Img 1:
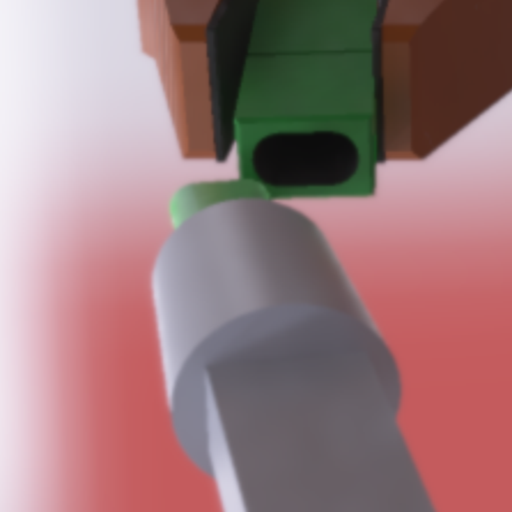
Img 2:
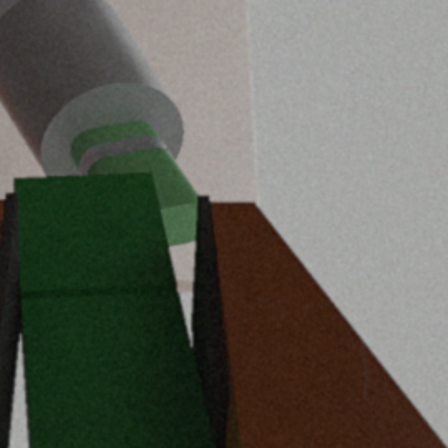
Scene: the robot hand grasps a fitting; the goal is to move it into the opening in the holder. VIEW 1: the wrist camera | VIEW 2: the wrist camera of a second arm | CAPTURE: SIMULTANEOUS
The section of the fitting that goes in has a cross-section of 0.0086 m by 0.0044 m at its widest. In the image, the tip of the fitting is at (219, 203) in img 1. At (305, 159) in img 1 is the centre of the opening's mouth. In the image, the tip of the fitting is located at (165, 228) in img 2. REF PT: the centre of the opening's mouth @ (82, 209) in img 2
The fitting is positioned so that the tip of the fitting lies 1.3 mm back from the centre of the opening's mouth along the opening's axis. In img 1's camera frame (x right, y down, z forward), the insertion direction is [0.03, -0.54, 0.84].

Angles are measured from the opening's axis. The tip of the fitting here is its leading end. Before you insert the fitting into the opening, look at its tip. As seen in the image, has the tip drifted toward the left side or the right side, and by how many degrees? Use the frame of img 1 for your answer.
The left side, 12 degrees

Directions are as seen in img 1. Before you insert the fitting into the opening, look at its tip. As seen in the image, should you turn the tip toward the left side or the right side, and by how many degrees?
The right side, 12 degrees

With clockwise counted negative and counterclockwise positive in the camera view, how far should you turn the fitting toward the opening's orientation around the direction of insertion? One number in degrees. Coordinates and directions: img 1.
+2°

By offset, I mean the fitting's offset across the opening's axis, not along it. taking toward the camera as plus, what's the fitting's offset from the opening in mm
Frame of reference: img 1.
-5 mm

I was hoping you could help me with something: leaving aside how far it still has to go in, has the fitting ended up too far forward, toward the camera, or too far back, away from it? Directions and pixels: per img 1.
back

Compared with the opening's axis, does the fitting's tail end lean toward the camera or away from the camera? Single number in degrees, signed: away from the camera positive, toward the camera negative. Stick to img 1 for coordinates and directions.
-2

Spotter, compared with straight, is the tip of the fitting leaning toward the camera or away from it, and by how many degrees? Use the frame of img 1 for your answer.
Away from the camera, 2°

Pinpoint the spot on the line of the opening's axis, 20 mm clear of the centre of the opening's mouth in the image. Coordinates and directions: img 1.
(294, 256)

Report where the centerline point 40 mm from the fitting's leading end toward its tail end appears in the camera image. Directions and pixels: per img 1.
(296, 428)

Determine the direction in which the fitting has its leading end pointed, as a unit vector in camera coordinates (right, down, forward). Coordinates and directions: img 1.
[-0.18, -0.53, 0.83]

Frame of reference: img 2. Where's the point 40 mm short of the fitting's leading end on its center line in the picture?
(46, 37)

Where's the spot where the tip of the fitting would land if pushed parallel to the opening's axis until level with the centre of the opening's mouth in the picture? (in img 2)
(167, 236)

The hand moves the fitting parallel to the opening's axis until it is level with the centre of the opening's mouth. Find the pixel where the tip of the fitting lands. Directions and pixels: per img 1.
(220, 197)
